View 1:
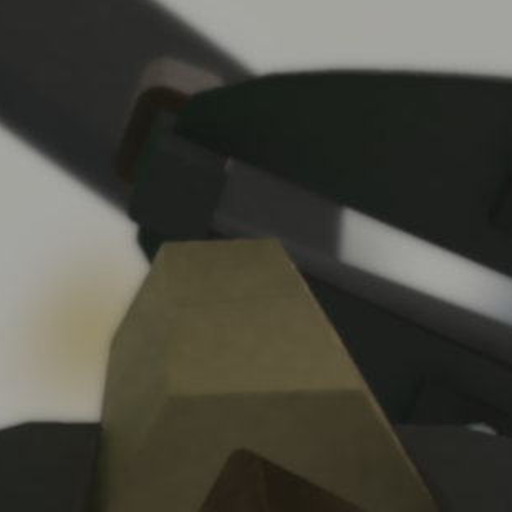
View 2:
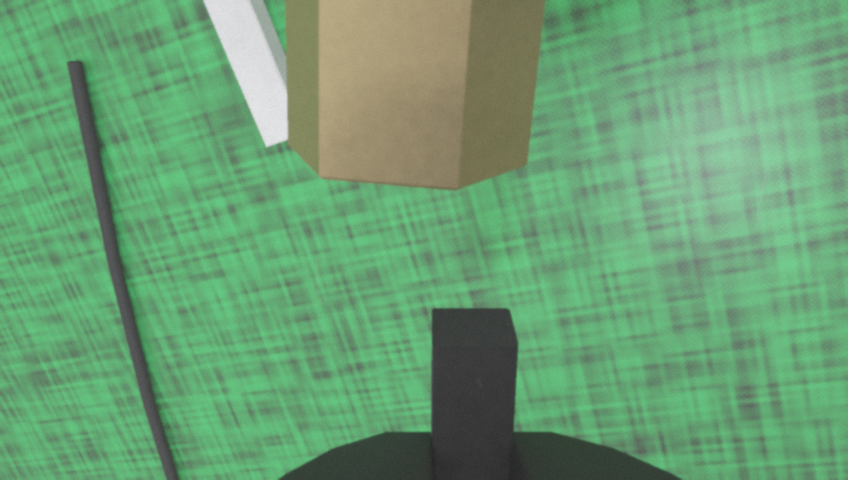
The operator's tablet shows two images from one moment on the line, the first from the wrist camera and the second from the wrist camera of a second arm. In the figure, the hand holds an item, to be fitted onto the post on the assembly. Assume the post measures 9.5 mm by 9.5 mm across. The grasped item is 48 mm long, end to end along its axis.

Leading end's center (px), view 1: x=222, y=335
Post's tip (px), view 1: x=177, y=198
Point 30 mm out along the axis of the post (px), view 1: x=178, y=263
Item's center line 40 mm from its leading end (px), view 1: x=258, y=498
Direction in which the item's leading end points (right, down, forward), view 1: [-0.01, -0.09, 1.00]
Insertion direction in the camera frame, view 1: [0.01, -0.14, 0.99]
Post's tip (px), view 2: x=473, y=326
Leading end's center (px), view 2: x=405, y=157
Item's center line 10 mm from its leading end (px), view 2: x=410, y=46
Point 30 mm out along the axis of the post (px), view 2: x=480, y=58
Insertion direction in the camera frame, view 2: [0.00, 0.93, 0.37]
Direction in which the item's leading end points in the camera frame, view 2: [-0.05, 0.93, 0.36]
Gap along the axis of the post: 21.9 mm
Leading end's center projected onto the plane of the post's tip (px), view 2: x=407, y=360
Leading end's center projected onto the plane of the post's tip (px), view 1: x=215, y=277
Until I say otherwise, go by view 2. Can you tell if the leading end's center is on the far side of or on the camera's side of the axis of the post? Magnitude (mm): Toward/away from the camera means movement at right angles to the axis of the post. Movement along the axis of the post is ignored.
Camera's side, 7.9 mm
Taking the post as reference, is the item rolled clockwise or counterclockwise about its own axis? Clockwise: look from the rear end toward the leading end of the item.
Clockwise
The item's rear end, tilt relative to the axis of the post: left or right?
Right
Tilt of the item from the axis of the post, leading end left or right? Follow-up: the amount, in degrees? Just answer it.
Left, 3°
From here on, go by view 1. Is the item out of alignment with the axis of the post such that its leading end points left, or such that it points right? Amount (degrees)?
Left, 1°
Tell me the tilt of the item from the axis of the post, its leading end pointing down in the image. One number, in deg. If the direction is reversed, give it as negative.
3
